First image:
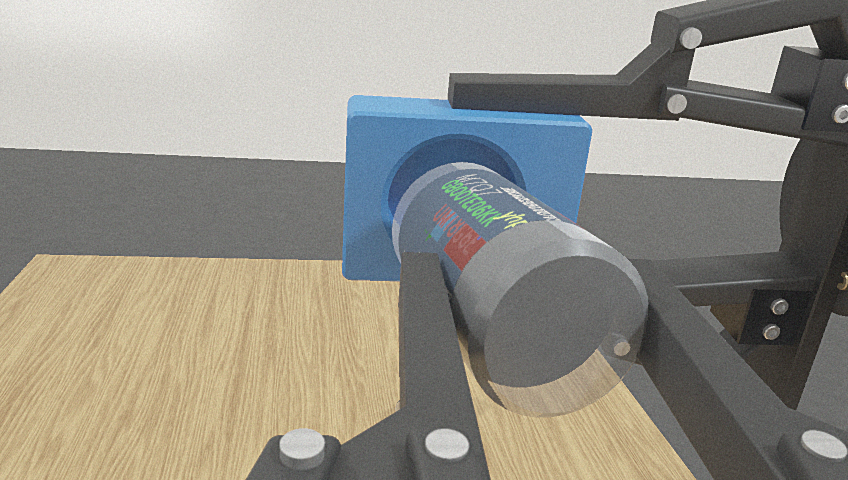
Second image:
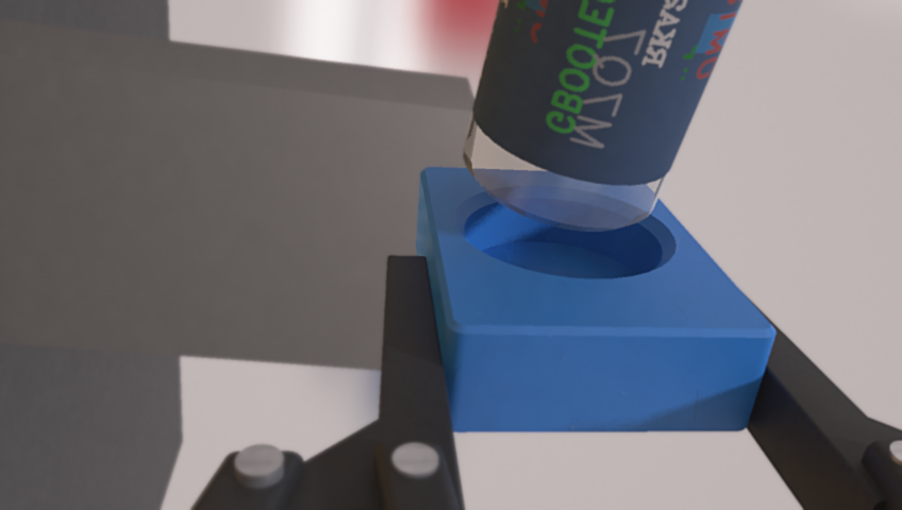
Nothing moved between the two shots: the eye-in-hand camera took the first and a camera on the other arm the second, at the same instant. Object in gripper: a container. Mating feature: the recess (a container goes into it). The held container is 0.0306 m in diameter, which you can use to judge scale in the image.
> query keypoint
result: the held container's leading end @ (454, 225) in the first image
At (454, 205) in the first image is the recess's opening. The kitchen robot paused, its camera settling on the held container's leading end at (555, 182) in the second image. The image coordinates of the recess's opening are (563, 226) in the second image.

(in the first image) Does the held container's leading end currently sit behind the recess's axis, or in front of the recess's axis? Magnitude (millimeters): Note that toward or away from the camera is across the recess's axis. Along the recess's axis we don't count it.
Behind, 2 mm

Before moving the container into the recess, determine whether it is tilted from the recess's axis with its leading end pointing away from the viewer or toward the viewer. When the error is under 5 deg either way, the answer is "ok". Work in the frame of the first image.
ok

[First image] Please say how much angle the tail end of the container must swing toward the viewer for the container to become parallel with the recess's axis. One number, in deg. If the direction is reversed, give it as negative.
-3

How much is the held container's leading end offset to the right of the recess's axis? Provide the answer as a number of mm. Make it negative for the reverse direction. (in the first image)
-1

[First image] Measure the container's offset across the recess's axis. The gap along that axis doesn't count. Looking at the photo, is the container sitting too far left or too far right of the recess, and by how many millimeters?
Too far left, 1 mm

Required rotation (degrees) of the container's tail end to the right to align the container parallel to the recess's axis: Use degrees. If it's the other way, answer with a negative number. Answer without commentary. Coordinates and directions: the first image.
-11

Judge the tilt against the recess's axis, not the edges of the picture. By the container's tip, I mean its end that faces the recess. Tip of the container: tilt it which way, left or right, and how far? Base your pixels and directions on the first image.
11° to the right
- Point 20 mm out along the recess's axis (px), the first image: (466, 240)
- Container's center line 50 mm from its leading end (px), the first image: (541, 311)
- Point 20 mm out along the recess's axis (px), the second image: (582, 103)
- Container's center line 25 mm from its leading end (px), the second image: (607, 27)
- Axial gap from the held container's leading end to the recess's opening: 7 mm
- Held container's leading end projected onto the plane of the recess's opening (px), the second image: (549, 224)
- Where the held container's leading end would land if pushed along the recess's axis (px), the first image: (451, 213)
